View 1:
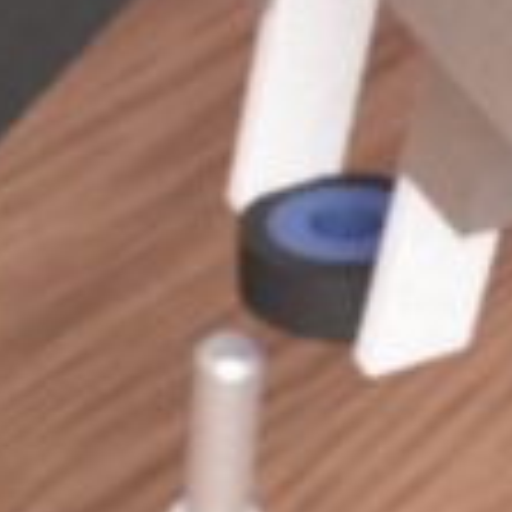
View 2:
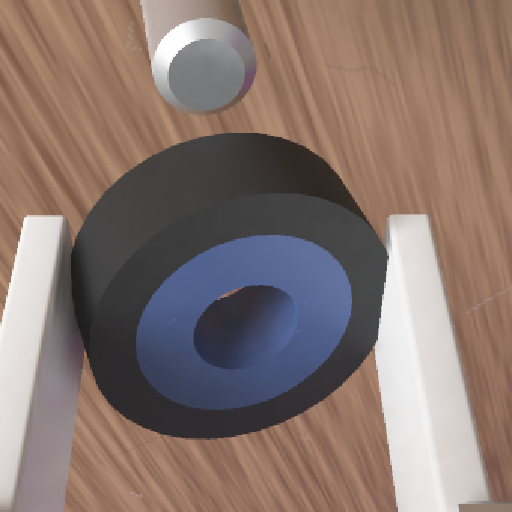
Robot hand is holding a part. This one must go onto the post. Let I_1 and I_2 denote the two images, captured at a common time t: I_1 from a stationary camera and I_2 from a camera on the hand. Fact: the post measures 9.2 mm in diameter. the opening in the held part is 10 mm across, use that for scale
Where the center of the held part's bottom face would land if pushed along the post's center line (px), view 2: [210, 237]
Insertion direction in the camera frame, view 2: [-0.16, -0.73, 0.67]
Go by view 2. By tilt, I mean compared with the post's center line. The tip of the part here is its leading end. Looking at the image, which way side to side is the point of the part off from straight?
Left
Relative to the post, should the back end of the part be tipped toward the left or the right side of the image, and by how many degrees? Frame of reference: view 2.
Toward the left side, 8.9 degrees
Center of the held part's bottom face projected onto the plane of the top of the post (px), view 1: [343, 312]
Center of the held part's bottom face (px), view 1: [346, 291]
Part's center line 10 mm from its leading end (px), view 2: [245, 326]
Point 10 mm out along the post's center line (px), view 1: [235, 287]
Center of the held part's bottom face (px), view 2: [214, 260]
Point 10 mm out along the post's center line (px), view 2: [221, 138]
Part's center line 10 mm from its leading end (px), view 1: [346, 225]
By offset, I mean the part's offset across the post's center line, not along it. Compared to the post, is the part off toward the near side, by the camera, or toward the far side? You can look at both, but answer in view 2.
Toward the far side, 17.3 mm.
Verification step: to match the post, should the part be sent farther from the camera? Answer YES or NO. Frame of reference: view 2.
NO
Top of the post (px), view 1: [230, 347]
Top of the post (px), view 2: [206, 75]
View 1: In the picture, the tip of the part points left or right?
right
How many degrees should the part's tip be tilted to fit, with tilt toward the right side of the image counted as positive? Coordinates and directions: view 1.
-5.5°
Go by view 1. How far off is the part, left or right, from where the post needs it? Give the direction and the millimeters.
14.4 mm right
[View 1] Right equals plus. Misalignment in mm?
14.4 mm
